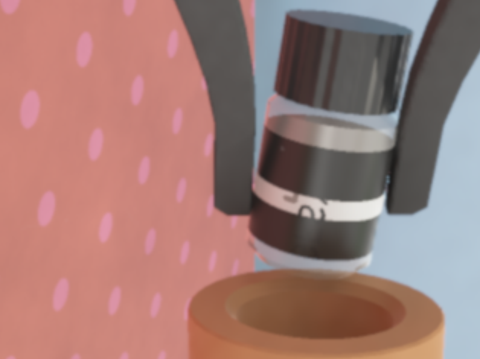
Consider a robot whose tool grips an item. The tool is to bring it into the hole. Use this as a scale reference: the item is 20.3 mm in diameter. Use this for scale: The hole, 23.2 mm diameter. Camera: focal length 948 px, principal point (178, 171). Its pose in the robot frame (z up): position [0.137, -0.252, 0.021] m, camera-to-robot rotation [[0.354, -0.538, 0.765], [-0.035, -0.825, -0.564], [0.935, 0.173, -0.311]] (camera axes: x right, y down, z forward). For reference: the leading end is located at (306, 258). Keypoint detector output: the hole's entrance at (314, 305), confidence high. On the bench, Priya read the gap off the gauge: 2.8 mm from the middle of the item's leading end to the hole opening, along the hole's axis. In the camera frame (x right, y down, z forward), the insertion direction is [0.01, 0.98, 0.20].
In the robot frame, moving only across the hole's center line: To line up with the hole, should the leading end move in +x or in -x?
-x

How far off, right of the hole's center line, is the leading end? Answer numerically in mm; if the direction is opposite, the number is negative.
-1.4

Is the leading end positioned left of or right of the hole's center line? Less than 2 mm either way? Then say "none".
none

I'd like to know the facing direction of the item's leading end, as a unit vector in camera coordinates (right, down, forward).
[-0.13, 0.94, 0.30]

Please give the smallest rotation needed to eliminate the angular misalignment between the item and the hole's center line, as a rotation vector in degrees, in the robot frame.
[-9, 3, -3]

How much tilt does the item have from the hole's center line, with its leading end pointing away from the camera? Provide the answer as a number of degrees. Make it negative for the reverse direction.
4.8

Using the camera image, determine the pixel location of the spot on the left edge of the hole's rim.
(236, 302)

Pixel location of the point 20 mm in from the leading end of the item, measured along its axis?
(327, 141)

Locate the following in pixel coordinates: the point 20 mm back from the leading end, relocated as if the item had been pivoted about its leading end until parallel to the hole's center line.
(308, 137)

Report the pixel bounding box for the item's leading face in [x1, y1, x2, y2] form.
[256, 238, 356, 279]

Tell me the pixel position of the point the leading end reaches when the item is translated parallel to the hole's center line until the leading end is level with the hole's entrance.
(305, 274)

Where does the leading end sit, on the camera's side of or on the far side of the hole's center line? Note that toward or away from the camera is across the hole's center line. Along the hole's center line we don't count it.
far side

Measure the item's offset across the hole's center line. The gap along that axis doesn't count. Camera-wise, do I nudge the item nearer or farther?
nearer

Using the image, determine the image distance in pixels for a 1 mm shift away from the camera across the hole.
2.3

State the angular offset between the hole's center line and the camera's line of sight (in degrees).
70.3

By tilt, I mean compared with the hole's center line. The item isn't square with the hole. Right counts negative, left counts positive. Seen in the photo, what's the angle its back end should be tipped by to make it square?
8.4°

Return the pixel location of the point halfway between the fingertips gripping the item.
(318, 209)

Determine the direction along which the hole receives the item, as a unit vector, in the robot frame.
[-0.37, -0.92, 0.11]

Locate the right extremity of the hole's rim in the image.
(394, 309)
